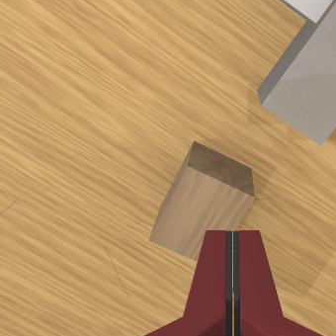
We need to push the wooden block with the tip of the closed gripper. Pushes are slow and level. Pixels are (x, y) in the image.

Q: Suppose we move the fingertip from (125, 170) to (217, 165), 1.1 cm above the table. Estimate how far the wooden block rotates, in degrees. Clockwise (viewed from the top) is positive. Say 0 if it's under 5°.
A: 43
